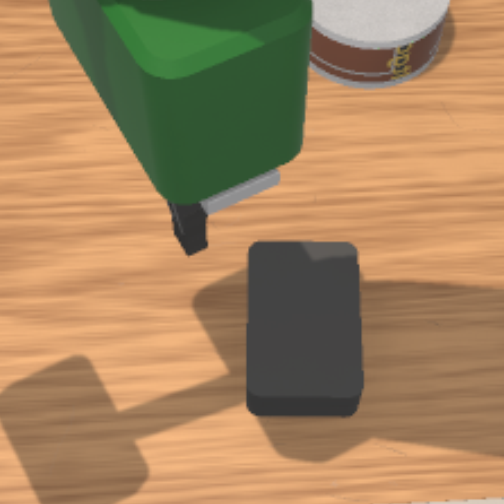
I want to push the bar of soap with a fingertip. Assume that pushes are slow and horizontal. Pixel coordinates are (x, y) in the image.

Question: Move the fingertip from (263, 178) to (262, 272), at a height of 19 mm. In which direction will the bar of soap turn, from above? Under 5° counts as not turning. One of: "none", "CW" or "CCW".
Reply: CCW
